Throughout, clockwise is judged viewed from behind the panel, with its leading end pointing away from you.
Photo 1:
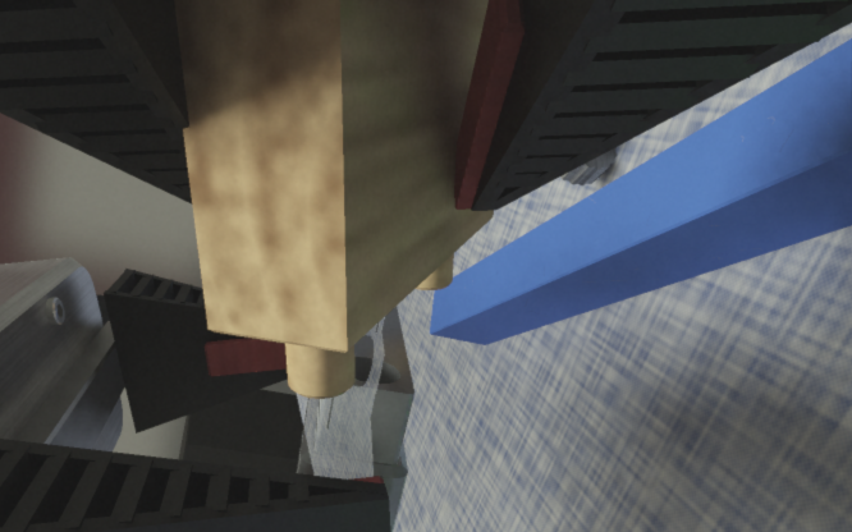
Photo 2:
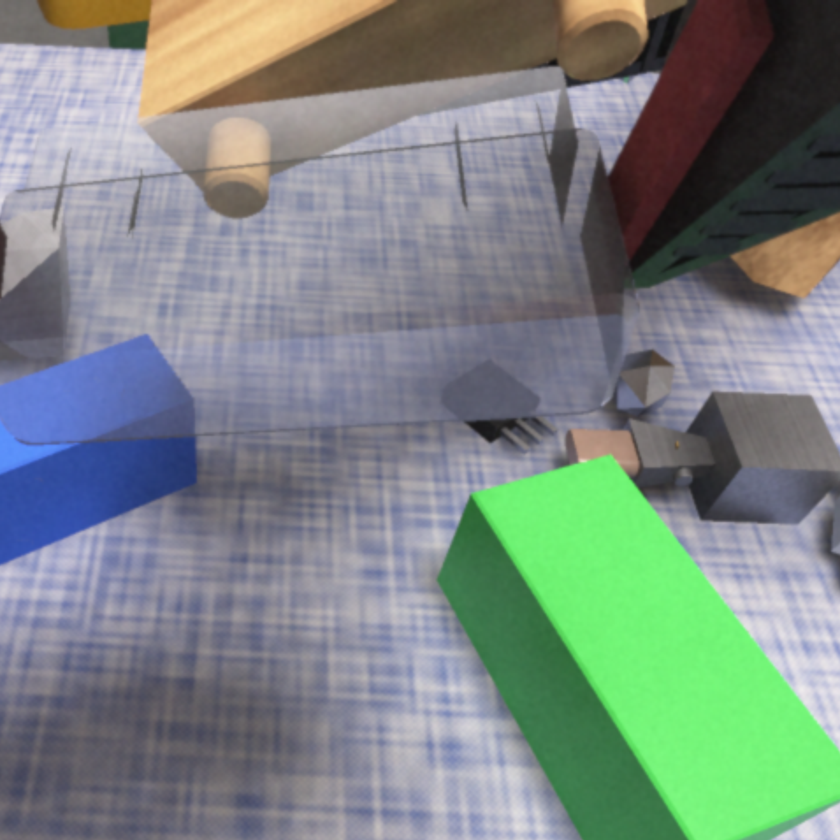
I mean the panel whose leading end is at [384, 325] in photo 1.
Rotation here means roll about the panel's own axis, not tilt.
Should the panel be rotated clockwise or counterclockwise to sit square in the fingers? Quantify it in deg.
Counterclockwise, 23.4°
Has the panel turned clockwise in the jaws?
Yes
